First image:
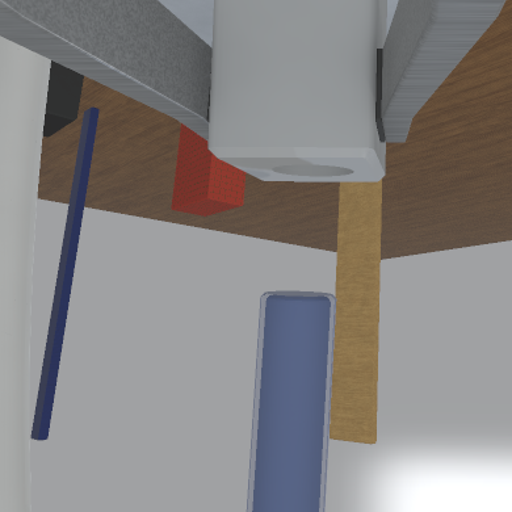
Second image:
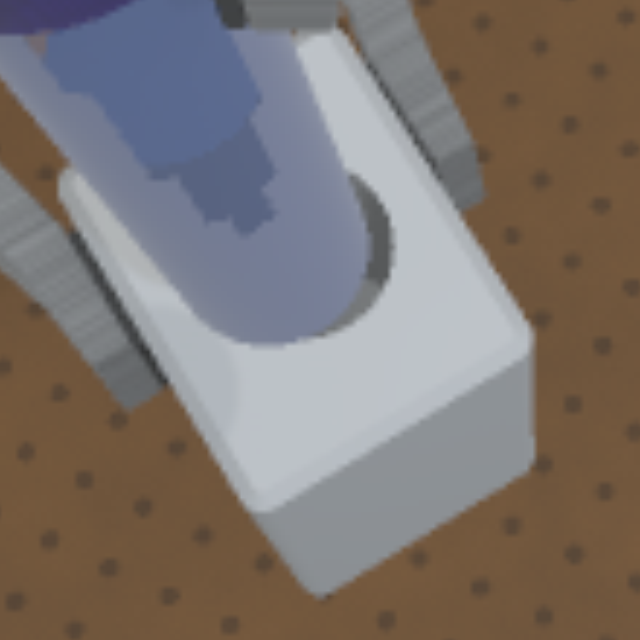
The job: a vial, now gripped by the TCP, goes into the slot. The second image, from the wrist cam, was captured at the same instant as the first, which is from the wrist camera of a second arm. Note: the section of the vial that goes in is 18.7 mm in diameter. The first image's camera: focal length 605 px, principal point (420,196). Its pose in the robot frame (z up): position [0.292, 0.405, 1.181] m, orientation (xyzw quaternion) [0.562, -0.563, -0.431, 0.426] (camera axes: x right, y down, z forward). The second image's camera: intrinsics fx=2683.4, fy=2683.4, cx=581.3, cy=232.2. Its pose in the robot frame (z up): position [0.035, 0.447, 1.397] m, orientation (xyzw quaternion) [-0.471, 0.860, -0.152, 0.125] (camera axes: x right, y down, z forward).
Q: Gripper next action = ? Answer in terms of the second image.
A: Move the vial 7.7 mm toward the top of the picture. Then slide it straight in.
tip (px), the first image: (299,293)
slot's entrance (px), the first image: (313,170)
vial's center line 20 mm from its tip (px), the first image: (294,375)
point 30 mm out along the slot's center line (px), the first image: (310,295)
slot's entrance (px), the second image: (300,248)
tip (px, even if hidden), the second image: (271,251)
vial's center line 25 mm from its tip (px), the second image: (235,190)
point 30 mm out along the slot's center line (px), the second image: (273,172)
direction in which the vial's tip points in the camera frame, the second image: [0.01, 0.21, 0.98]
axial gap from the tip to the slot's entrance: 30.0 mm
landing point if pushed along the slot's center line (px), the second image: (299,319)
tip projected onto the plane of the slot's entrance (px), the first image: (301,174)

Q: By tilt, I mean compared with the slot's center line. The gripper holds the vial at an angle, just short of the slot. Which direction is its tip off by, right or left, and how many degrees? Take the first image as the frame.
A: Right, 2.0 degrees

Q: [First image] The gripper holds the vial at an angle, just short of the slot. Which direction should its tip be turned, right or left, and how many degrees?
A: Left, 2.0 degrees
